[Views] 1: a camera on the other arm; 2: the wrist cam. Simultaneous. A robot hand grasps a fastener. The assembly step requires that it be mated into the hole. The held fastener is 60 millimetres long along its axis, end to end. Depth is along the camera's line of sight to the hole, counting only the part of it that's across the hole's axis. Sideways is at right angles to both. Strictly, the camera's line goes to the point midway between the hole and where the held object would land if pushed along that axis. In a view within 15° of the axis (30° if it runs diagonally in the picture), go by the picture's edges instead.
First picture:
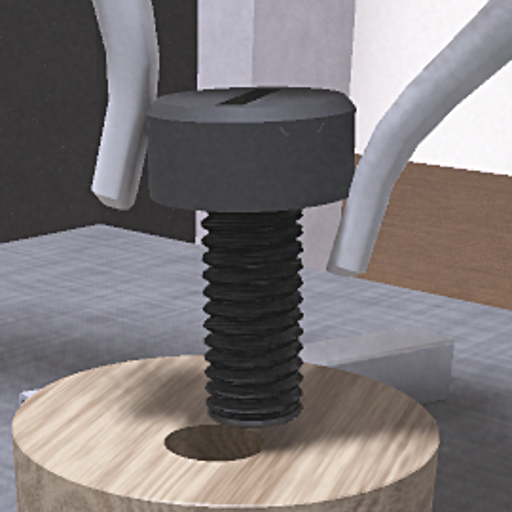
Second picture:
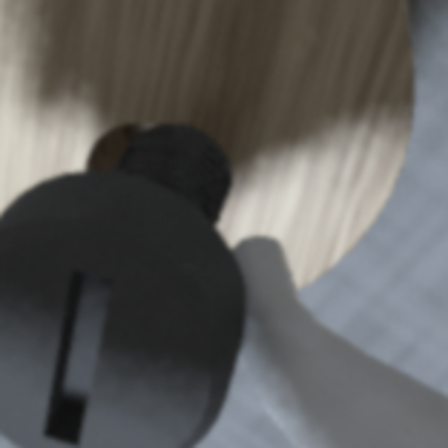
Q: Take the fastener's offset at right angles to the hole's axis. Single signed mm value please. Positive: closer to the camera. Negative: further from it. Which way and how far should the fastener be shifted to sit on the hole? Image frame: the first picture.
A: 2.8
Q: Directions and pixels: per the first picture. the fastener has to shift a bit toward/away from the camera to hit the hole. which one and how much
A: toward, 2.8 mm
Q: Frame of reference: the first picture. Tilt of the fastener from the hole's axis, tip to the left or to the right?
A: right
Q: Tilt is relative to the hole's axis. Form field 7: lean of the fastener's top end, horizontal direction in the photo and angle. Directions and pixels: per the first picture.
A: Left, 2.8°
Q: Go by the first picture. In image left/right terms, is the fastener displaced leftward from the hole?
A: No
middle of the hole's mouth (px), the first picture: (214, 442)
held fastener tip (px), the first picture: (254, 413)
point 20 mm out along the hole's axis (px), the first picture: (216, 346)
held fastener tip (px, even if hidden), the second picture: (177, 173)
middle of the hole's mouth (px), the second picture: (140, 176)
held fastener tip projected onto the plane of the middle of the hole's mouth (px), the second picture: (182, 161)
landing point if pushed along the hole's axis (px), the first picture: (253, 438)
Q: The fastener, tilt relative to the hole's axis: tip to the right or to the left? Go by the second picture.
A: right
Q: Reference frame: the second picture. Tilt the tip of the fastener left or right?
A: Left
